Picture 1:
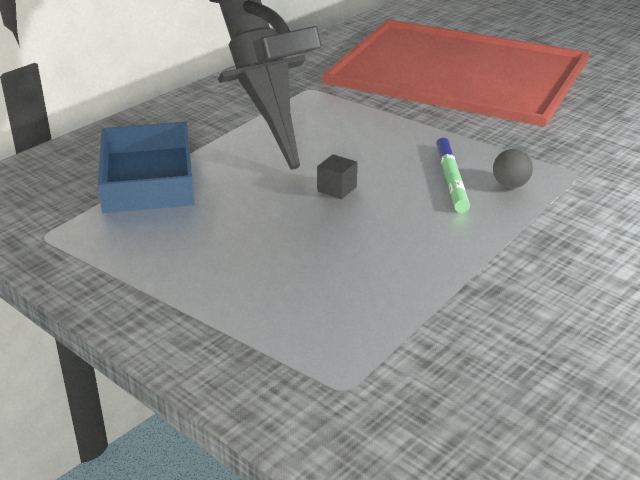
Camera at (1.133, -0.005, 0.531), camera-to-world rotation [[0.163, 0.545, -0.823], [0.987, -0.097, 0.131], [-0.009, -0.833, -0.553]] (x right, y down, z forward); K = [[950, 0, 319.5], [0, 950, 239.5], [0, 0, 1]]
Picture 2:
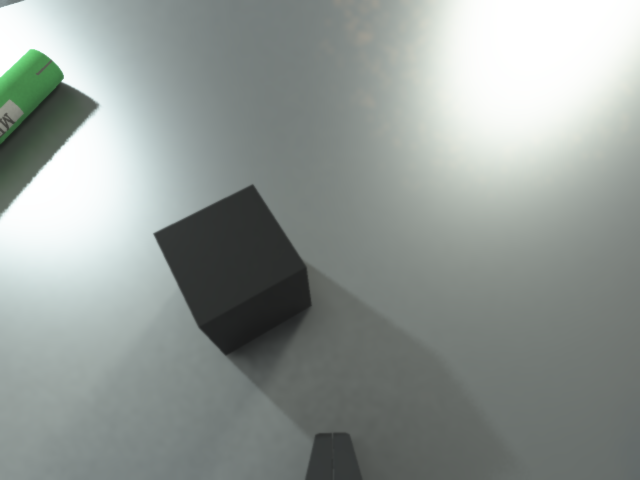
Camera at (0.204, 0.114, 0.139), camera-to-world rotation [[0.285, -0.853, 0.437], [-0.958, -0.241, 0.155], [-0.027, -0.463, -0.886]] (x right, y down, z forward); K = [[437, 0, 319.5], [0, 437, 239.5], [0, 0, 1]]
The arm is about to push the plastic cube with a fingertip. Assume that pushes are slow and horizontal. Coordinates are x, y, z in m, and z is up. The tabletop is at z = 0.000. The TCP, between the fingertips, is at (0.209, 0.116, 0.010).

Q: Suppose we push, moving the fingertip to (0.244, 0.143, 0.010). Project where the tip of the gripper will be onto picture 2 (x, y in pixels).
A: (279, 301)

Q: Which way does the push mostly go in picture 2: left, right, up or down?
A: up

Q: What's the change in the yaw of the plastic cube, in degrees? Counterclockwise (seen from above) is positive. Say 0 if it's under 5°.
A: 8
